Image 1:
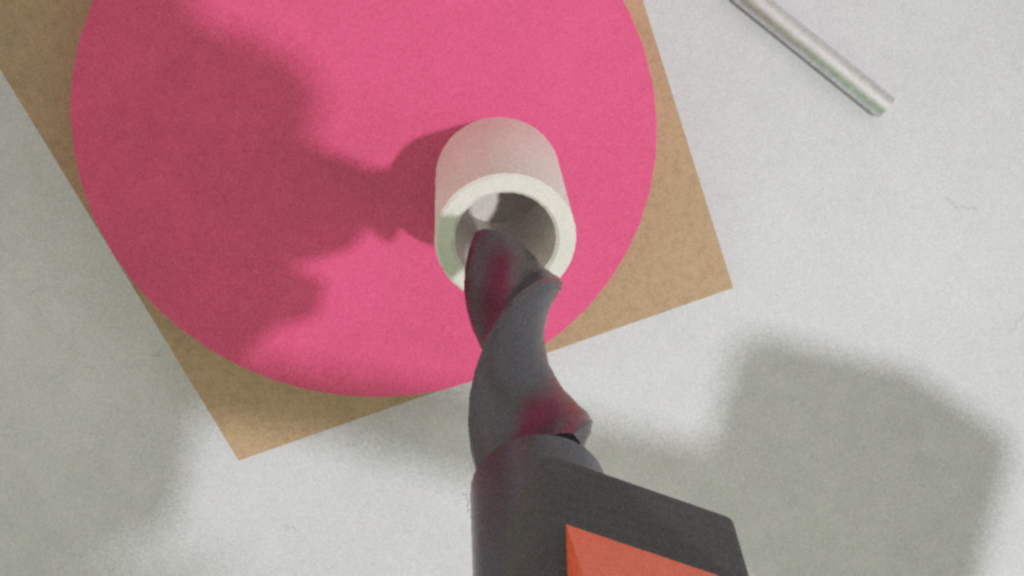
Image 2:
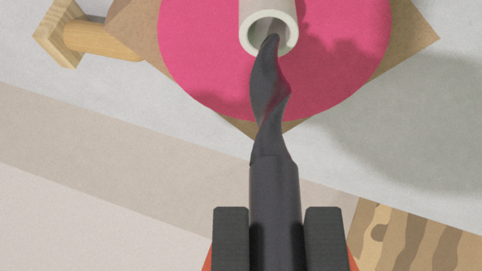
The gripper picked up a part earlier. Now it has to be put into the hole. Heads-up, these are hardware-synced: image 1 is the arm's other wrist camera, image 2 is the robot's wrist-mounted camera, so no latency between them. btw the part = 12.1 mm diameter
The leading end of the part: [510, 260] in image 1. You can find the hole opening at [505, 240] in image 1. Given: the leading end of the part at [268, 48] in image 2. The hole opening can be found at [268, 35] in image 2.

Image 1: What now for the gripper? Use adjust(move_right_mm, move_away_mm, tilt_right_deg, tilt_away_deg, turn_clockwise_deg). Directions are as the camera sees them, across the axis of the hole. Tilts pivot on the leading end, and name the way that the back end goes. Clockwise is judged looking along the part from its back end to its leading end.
adjust(-0.3, 0.1, 0, 1, 0)
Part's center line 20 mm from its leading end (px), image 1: [519, 335]
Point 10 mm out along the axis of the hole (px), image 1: [509, 273]
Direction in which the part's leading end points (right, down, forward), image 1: [-0.05, -0.44, 0.90]
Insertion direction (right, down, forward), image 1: [-0.05, -0.45, 0.89]
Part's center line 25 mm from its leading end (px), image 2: [270, 104]
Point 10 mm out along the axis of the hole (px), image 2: [269, 55]
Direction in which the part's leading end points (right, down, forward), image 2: [0.01, -0.73, 0.68]
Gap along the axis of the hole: 6.6 mm
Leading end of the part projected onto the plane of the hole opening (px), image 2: [267, 35]
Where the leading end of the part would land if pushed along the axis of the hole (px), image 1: [507, 239]
